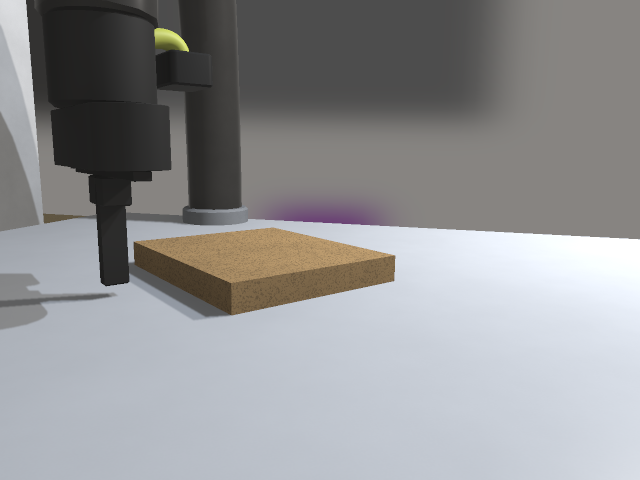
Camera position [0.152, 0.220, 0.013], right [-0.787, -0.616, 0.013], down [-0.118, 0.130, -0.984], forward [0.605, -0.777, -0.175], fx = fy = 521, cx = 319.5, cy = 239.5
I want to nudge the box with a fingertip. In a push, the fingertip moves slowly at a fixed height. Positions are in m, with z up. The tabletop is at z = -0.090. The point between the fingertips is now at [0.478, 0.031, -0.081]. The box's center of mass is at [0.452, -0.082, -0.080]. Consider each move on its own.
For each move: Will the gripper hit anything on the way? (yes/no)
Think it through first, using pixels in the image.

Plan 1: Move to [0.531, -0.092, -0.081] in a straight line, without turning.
Path of the gripper's tip: [115, 283] to [205, 248]
Height above the table: 0.009 m to 0.009 m
After 0.045 m, a finger hits the box at [161, 253].
Answer: yes

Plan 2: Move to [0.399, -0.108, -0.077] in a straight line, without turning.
Path of the gripper's tip: [115, 283] to [327, 261]
Height above the table: 0.009 m to 0.013 m
After 0.037 m, a finger hits the box at [180, 261].
Answer: yes
